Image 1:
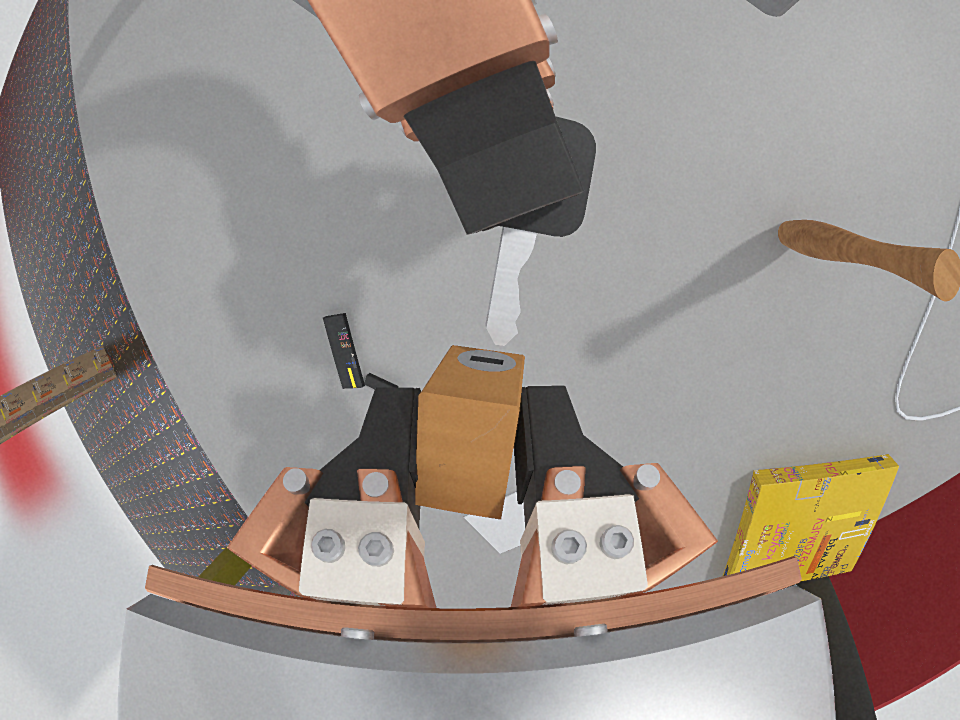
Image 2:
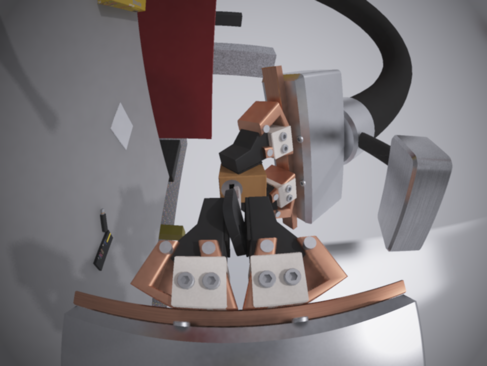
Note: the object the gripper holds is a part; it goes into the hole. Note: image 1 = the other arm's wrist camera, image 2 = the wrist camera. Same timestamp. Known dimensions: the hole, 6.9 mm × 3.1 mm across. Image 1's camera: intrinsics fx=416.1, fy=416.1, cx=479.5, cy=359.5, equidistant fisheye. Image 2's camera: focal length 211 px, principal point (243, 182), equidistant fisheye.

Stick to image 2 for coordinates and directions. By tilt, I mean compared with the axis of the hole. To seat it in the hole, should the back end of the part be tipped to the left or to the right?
right

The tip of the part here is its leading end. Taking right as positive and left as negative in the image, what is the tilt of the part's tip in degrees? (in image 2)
2°

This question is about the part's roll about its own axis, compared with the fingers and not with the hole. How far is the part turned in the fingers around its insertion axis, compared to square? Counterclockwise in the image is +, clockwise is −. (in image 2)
13°

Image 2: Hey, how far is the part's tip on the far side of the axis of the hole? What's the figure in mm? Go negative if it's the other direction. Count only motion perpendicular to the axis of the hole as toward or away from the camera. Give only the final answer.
-2.4

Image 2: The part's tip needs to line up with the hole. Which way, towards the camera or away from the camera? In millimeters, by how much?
2.4 mm away

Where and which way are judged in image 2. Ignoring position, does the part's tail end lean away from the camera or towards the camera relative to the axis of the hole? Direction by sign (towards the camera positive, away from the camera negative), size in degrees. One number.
3

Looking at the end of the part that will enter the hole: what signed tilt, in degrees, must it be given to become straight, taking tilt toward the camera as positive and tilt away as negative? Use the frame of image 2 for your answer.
3°

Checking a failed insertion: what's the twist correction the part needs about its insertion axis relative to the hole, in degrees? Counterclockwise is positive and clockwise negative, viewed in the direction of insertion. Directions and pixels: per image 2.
-12°

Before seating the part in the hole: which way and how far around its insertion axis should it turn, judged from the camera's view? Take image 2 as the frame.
clockwise 12°

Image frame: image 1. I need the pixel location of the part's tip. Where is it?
(499, 343)

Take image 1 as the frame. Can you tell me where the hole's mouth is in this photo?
(486, 360)

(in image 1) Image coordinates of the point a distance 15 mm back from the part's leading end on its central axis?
(512, 268)

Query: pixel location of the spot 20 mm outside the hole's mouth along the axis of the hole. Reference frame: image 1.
(497, 265)

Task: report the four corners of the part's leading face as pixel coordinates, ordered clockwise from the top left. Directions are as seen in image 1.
(493, 340), (502, 342), (504, 345), (494, 344)

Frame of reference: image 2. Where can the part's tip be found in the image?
(237, 189)

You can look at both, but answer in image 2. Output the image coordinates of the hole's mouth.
(231, 189)

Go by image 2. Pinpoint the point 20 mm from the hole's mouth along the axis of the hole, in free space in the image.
(231, 207)

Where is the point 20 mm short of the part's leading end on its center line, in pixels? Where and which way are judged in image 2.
(236, 205)

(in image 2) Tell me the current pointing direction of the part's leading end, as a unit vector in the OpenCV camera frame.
[-0.01, -0.35, 0.94]

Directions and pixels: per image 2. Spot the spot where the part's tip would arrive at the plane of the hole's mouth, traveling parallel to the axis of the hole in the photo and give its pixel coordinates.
(237, 185)

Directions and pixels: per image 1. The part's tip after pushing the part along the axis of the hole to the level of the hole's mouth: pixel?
(496, 367)
